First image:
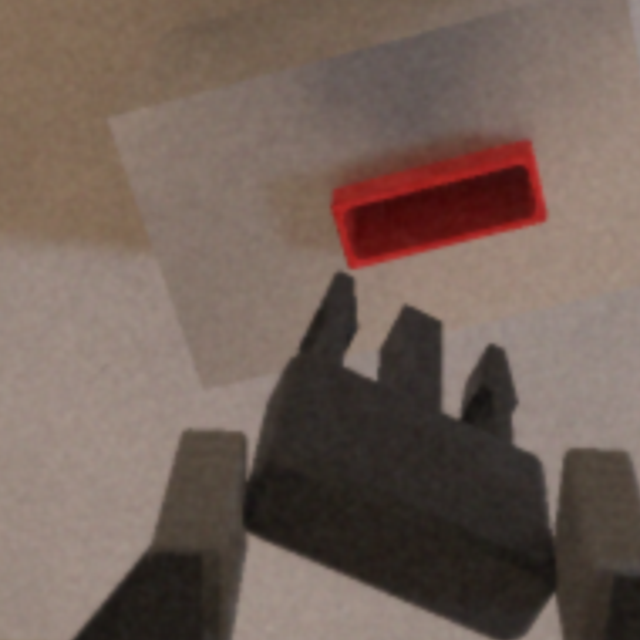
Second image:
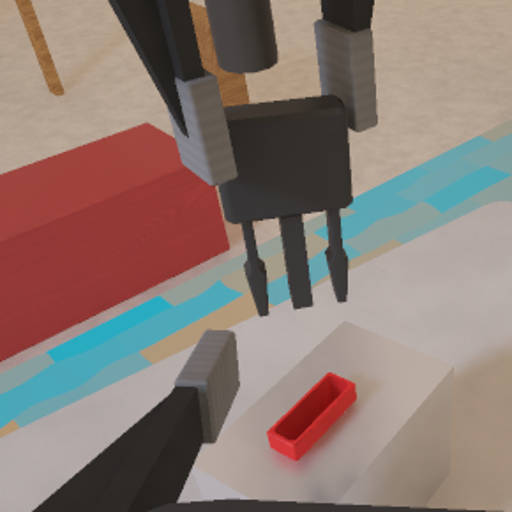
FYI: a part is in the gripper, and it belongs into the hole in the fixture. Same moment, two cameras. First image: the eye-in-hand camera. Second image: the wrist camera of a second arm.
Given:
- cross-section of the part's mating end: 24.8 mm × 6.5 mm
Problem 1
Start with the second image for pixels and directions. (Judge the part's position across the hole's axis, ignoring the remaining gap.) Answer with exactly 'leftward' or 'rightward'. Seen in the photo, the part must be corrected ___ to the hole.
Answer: leftward
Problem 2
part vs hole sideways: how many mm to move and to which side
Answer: 1.8 mm, left
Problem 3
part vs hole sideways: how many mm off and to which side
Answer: 1.8 mm, right
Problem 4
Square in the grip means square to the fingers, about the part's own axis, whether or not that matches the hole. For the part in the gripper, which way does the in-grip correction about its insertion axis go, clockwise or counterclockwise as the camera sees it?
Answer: counterclockwise
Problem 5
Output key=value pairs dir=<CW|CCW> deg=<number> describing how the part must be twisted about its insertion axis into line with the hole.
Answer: dir=CCW deg=41
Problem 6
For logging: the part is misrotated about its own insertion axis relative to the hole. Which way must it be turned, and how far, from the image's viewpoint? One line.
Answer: counterclockwise 41 degrees
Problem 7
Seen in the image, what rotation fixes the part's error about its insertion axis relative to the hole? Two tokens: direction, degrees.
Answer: anticlockwise 41
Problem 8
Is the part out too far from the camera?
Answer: Yes
